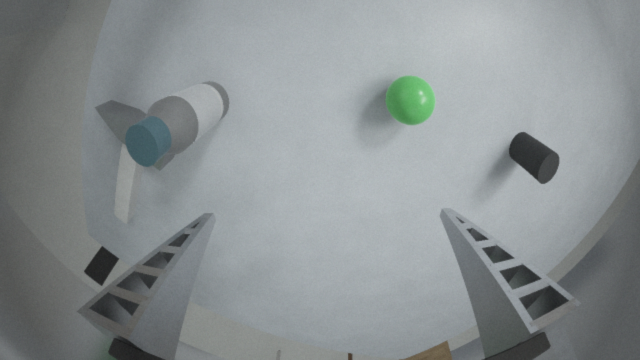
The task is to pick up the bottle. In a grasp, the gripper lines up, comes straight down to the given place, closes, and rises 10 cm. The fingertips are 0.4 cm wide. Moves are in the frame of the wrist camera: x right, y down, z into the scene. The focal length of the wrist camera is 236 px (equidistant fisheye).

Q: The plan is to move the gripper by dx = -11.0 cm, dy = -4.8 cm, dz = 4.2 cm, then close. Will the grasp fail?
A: No
